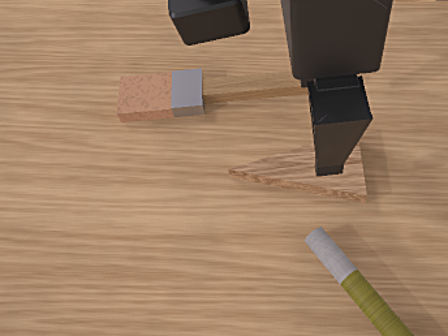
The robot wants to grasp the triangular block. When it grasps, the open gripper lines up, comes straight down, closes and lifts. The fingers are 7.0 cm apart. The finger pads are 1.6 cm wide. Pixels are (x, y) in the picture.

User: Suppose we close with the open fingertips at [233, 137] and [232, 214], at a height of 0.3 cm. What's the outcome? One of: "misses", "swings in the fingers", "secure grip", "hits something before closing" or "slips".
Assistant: secure grip
